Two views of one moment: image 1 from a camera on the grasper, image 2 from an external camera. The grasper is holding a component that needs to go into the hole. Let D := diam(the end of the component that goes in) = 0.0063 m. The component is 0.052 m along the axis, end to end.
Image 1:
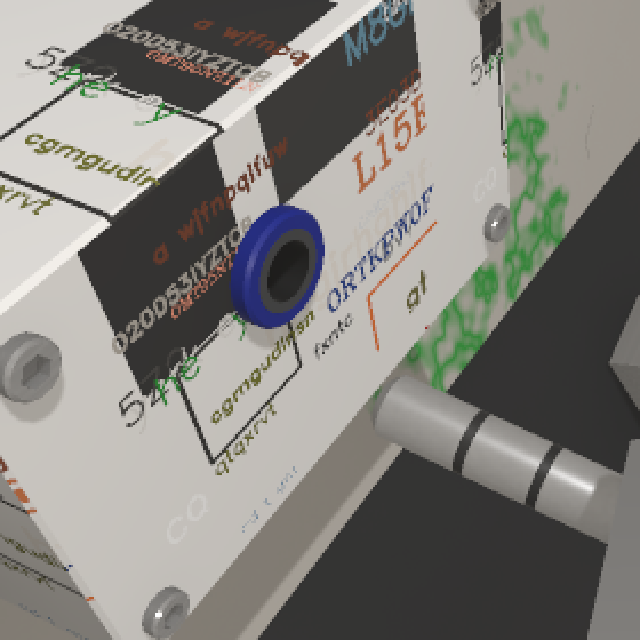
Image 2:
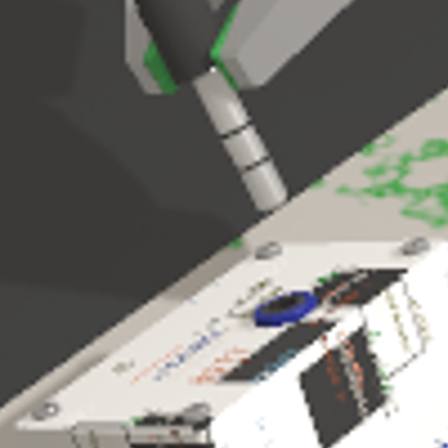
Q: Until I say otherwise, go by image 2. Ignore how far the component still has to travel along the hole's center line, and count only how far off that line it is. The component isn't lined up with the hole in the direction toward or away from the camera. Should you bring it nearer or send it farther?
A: Nearer

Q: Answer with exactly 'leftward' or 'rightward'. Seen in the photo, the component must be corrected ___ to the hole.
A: leftward

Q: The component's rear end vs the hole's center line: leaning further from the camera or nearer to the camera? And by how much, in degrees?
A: 4 degrees further

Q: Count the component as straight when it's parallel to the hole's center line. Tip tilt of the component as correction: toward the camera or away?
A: As correction, the tip should be tilted 4° away from the camera.

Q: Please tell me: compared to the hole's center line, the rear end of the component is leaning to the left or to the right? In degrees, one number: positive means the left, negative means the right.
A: 9

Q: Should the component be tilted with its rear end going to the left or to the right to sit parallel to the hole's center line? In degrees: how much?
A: 9 degrees right
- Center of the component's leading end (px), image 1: x=383, y=401
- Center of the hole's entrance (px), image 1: x=288, y=271
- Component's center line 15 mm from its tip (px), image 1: x=525, y=467
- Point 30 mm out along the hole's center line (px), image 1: x=550, y=372
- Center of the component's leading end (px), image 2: x=275, y=206
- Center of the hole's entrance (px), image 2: x=282, y=304
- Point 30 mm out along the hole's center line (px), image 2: x=234, y=161
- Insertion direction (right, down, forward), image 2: [0.26, 0.87, 0.41]
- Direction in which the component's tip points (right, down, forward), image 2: [0.41, 0.84, 0.34]
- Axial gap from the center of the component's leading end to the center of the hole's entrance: 16.8 mm
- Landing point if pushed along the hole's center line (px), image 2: x=301, y=284
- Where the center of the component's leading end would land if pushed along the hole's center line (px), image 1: x=238, y=341
